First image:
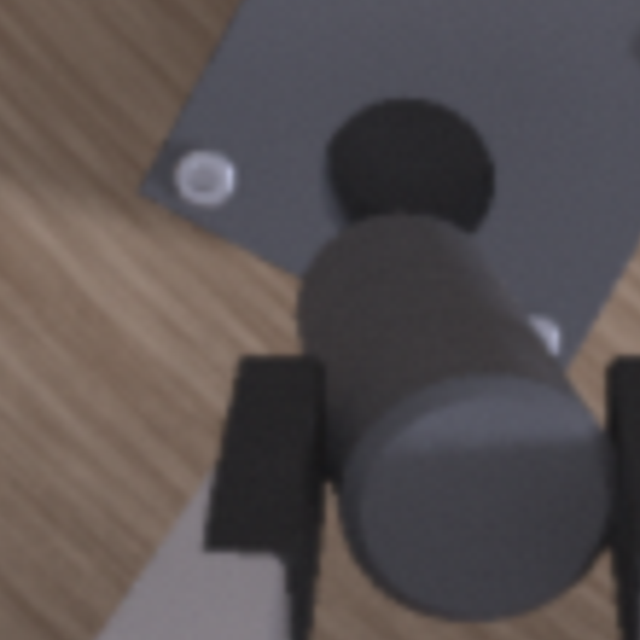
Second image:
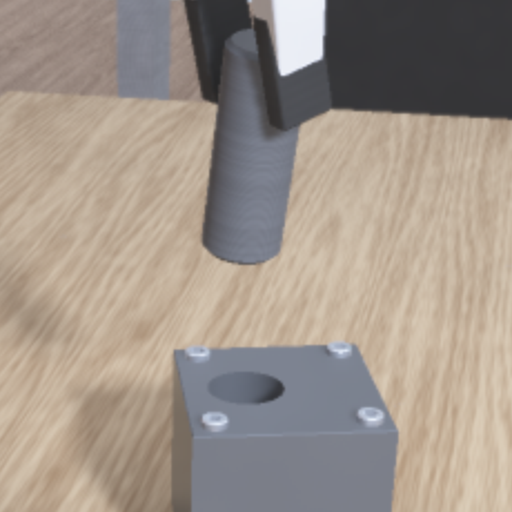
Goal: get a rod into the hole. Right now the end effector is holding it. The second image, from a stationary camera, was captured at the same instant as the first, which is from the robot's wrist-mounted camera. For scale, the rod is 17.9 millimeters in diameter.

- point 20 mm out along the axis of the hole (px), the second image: x=249, y=308
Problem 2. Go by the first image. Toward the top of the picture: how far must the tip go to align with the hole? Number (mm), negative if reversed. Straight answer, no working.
+3
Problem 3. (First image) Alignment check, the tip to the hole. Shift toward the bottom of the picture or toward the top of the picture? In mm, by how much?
3 mm up
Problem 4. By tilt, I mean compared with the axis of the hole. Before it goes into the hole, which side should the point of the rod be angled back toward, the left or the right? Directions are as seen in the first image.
It should be angled back toward the right.
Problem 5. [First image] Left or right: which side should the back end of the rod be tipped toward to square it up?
Left
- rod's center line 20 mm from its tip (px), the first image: x=429, y=379
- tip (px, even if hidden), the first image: x=399, y=307
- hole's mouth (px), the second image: x=245, y=387
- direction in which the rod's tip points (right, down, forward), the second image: [-0.06, 0.80, 0.60]
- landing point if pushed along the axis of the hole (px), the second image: x=235, y=391
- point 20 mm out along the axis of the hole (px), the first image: x=400, y=228
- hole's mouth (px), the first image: x=406, y=181
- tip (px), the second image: x=240, y=248
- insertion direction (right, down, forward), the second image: [0.02, 0.87, 0.50]
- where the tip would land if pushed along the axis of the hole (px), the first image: x=410, y=211
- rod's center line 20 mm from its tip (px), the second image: x=251, y=165
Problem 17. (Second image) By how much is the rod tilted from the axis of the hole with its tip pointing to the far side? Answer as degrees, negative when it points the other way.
+7
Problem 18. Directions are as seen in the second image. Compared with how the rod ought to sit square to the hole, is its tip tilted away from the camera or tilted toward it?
Away from the camera
